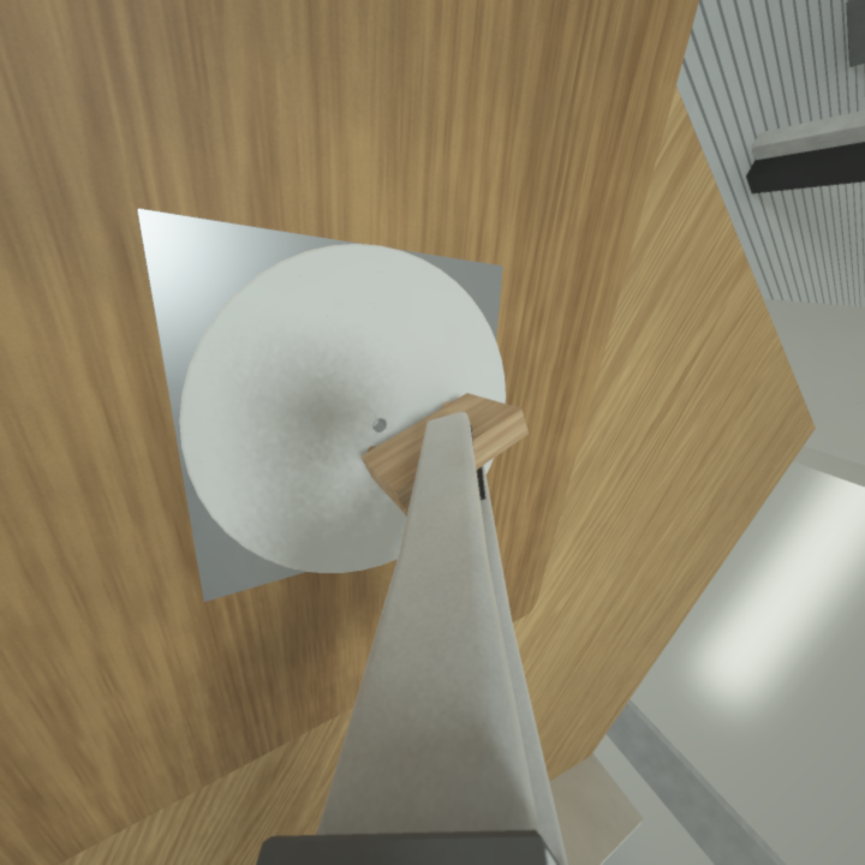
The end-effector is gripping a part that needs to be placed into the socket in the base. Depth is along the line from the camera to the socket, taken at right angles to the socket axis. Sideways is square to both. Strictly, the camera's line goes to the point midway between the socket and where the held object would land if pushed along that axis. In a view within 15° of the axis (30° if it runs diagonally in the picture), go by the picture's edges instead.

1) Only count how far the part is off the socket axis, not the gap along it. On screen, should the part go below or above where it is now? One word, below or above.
above
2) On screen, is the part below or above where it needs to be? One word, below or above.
below
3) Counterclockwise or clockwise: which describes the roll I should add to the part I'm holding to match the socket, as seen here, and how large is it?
Clockwise, 25°.
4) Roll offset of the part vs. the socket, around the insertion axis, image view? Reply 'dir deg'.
ccw 25
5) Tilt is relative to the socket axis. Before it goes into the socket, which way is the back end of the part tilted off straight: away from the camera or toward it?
The back end is tilted 3° toward the camera.
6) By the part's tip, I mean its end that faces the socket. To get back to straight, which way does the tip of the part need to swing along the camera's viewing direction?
Toward the camera
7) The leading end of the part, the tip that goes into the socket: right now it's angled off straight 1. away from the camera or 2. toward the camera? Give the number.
1
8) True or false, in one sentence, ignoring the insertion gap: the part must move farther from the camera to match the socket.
True, it must move farther from the camera.
